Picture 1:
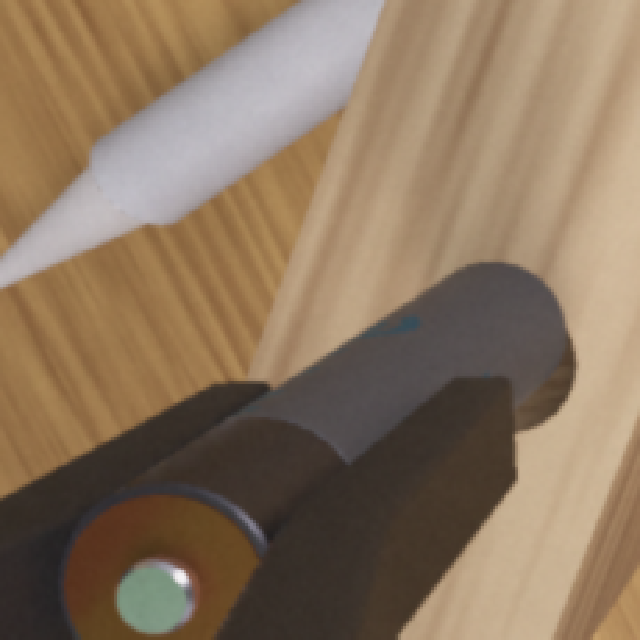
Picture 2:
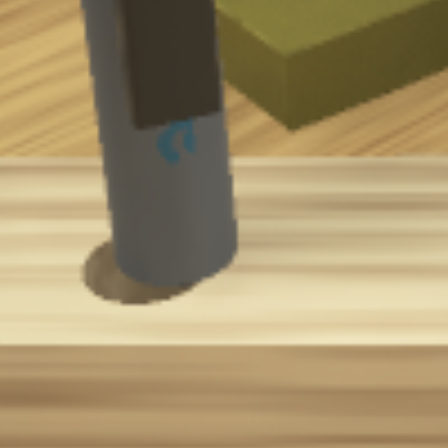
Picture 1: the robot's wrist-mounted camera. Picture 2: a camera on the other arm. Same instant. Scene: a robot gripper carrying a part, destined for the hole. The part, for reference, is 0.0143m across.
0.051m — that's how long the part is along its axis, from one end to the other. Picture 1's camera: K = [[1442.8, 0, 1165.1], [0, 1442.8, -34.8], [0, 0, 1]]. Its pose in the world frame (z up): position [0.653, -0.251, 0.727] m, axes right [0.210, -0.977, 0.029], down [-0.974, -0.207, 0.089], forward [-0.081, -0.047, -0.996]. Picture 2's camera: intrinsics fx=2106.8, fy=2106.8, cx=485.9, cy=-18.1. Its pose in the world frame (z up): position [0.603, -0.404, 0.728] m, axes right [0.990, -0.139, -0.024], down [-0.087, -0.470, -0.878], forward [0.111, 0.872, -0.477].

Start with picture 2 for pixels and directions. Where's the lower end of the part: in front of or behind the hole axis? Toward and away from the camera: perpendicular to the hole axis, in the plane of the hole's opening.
Behind
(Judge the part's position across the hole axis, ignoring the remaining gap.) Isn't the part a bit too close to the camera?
No
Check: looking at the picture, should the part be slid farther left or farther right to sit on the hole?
Farther left
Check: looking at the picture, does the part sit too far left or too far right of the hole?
Too far right
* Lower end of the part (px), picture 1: (495, 329)
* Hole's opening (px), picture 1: (502, 363)
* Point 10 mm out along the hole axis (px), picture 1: (456, 401)
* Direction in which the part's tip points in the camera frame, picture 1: [-0.03, -0.09, 1.00]
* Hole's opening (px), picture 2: (146, 265)
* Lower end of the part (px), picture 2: (177, 252)
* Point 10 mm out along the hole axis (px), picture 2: (137, 193)
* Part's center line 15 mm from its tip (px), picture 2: (164, 143)
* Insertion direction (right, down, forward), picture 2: [0.02, 0.88, 0.48]
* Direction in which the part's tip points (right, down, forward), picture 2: [0.02, 0.88, 0.48]
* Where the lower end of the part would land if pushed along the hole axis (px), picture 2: (177, 257)
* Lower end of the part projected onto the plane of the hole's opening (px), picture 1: (498, 327)
